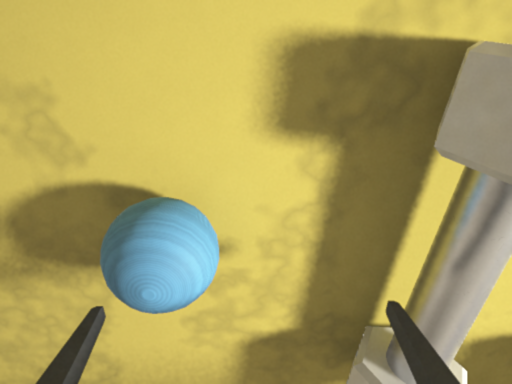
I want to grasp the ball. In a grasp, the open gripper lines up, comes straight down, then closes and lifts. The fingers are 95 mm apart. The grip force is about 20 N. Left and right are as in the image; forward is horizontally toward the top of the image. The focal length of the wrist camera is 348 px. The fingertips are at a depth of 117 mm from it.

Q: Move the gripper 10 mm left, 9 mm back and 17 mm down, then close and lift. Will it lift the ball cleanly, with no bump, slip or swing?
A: No.
